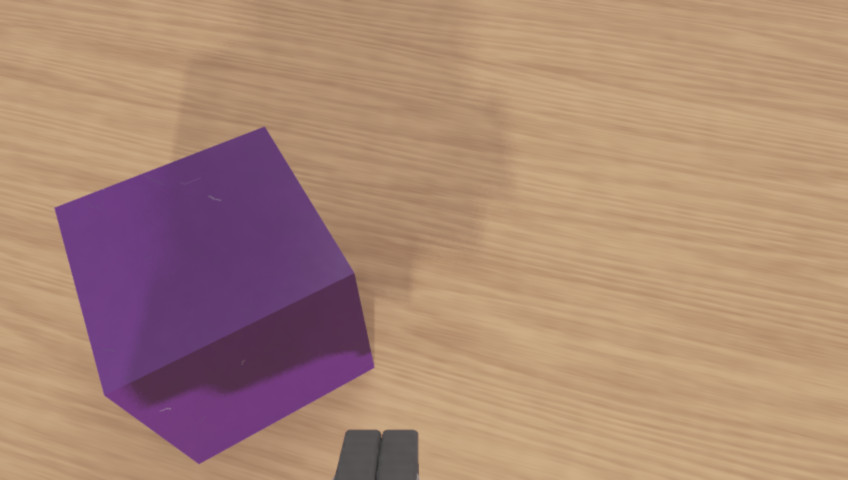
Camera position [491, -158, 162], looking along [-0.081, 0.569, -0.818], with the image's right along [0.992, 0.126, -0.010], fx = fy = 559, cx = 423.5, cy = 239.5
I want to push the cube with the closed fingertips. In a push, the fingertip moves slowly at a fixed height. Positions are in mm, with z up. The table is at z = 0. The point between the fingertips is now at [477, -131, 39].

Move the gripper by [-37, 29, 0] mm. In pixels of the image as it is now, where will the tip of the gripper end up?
[252, 320]

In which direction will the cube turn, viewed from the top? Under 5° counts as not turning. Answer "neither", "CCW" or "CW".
neither
